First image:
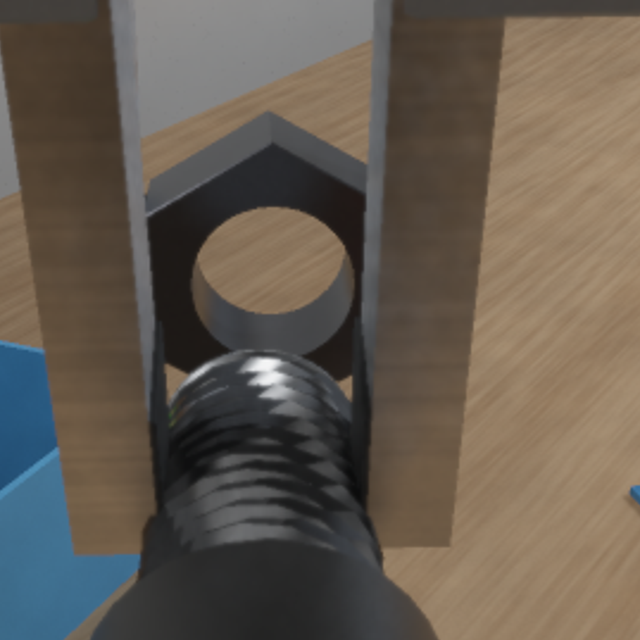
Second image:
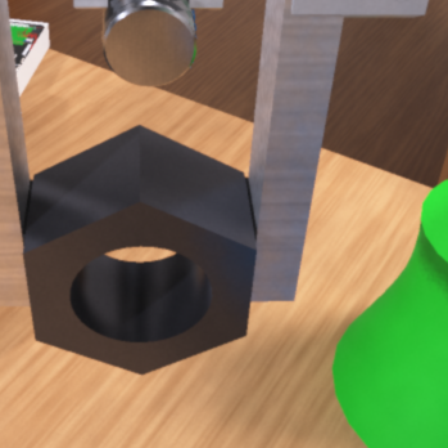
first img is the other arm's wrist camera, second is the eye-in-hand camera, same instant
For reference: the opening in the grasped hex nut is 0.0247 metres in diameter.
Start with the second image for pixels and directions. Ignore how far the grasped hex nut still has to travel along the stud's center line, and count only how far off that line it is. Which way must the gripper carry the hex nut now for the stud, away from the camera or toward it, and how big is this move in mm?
Toward the camera, 0.7 mm.

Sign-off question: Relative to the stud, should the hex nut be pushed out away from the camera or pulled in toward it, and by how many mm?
In toward the camera, 0.7 mm

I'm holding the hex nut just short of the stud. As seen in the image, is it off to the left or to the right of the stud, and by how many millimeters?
To the left, 2.5 mm

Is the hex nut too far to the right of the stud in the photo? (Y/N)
N

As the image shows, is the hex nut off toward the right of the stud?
No
